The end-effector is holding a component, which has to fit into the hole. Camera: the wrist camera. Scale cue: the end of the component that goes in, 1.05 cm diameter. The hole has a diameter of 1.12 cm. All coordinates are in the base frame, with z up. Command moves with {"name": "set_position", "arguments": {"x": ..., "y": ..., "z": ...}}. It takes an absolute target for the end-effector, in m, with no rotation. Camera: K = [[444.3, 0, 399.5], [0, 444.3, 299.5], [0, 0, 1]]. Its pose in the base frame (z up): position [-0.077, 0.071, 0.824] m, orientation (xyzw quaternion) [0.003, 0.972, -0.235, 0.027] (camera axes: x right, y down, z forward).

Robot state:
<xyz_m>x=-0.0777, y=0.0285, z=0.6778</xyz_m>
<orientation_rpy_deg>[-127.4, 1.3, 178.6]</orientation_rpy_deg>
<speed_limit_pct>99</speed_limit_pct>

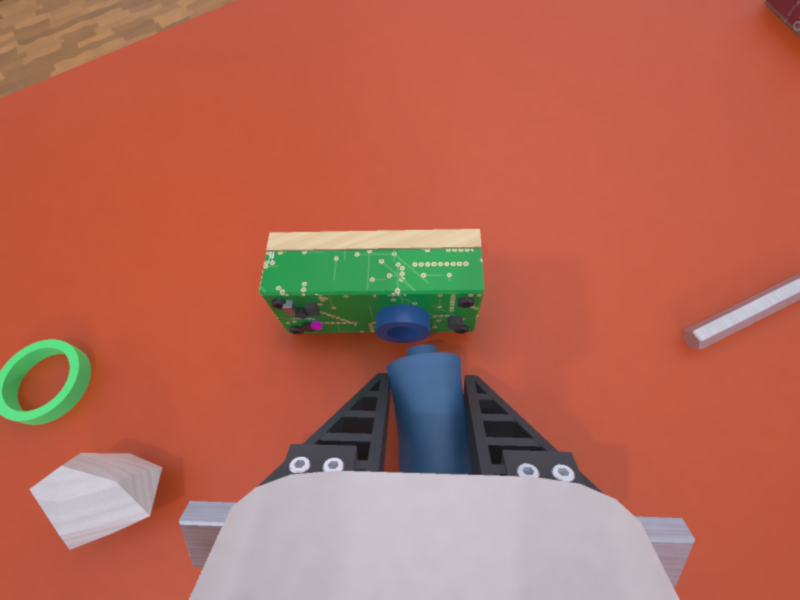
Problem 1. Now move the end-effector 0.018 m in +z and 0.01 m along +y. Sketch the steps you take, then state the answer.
Now at x=-0.0777, y=0.0285, z=0.6778
Move by x=0.0000, y=0.0100, z=0.0180
x: -0.0777 + 0.0000 = -0.0777
y: 0.0285 + 0.0100 = 0.0385
z: 0.6778 + 0.0180 = 0.6958
Answer: {"name": "set_position", "arguments": {"x": -0.0777, "y": 0.0385, "z": 0.6958}}
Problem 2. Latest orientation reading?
[-127.4, 1.3, 178.6]
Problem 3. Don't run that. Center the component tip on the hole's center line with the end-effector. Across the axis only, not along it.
{"name": "set_position", "arguments": {"x": -0.0713, "y": 0.0284, "z": 0.6792}}
